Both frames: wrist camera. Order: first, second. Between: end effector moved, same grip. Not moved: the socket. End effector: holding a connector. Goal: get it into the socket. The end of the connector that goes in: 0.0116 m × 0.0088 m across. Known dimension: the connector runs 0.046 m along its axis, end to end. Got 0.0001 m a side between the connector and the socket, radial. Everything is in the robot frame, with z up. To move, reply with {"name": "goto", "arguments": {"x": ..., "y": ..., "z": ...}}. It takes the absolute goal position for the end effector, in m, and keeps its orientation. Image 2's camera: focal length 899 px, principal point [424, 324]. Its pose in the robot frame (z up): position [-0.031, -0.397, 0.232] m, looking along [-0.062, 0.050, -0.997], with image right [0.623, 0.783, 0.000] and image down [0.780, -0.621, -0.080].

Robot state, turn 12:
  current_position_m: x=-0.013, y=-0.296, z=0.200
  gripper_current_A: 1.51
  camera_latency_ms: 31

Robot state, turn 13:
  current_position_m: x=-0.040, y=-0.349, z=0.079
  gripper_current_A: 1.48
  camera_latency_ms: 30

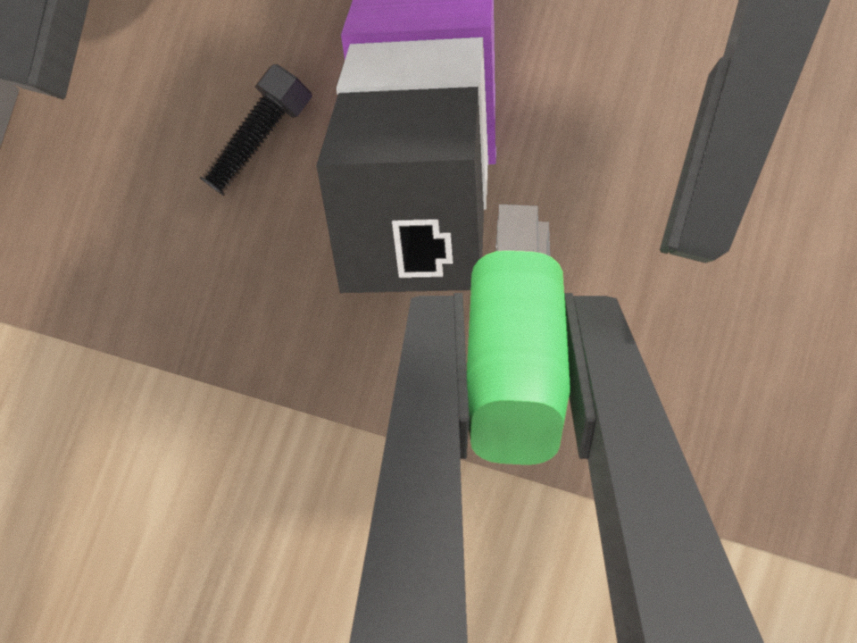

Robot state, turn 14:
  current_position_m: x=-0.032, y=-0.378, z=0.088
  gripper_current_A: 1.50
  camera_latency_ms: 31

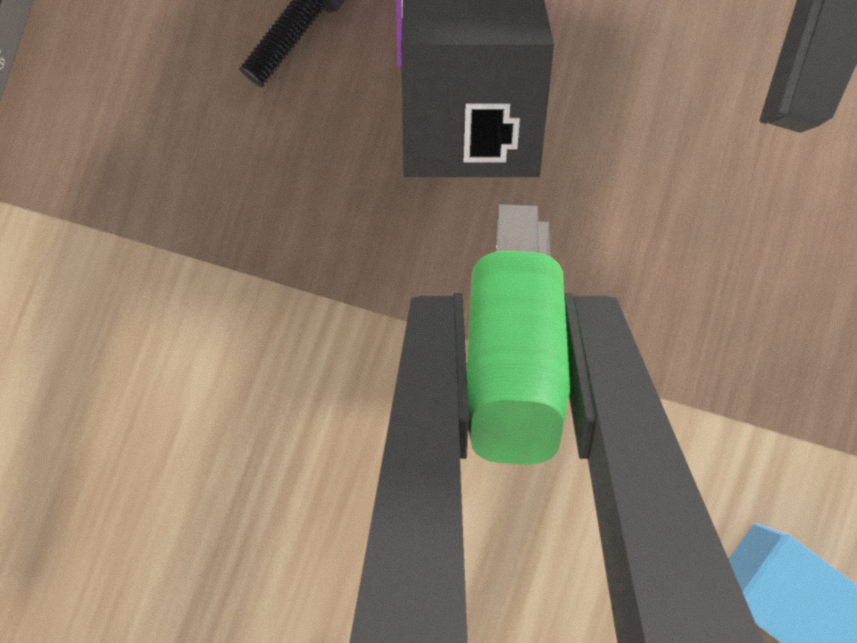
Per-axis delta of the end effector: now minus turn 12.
x=-0.019, y=-0.082, z=-0.112
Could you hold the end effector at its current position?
{"name": "goto", "arguments": {"x": -0.032, "y": -0.378, "z": 0.088}}
